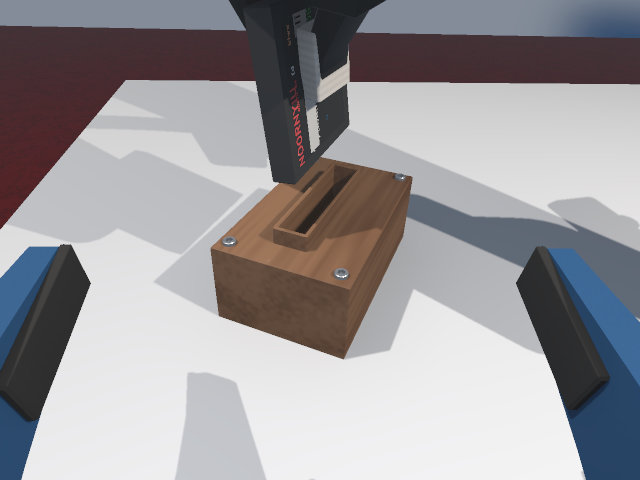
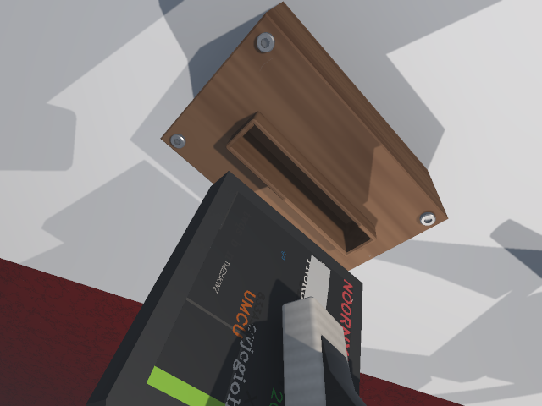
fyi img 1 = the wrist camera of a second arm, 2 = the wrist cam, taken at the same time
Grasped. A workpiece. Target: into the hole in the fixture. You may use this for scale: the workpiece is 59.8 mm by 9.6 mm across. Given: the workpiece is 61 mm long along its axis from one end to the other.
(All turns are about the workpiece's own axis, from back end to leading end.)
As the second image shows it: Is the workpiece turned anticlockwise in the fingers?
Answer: Yes
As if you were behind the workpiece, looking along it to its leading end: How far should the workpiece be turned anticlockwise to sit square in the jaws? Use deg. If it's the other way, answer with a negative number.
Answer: -17
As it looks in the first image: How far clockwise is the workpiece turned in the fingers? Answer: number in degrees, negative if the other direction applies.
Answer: -17
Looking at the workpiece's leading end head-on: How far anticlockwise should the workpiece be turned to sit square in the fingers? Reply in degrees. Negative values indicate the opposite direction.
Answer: 17
